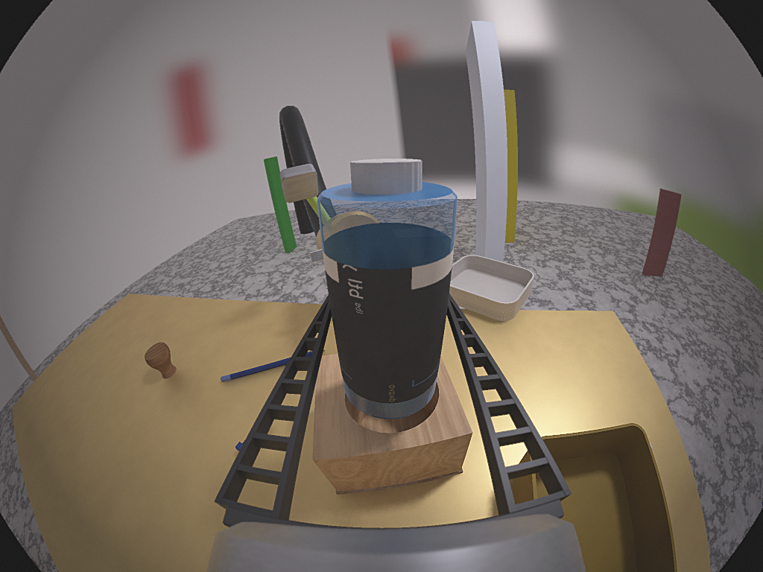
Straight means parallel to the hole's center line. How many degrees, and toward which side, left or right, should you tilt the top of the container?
4.9 degrees, left

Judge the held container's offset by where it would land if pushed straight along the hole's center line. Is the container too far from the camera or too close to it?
Too close to the camera, by 2.1 mm.

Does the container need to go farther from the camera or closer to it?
Farther from the camera, by 2.1 mm.
